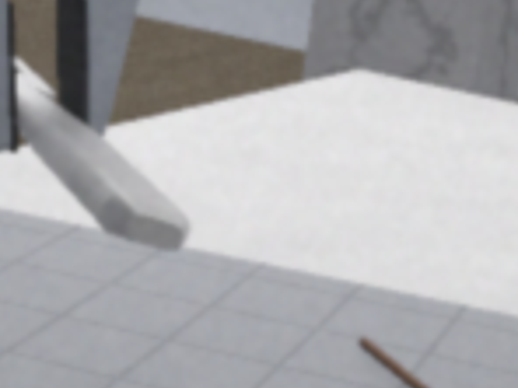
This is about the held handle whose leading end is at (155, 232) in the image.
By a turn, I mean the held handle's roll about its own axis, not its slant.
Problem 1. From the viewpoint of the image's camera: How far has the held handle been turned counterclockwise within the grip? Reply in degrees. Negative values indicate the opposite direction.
-23

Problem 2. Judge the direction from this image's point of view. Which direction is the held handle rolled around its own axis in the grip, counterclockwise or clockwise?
Clockwise
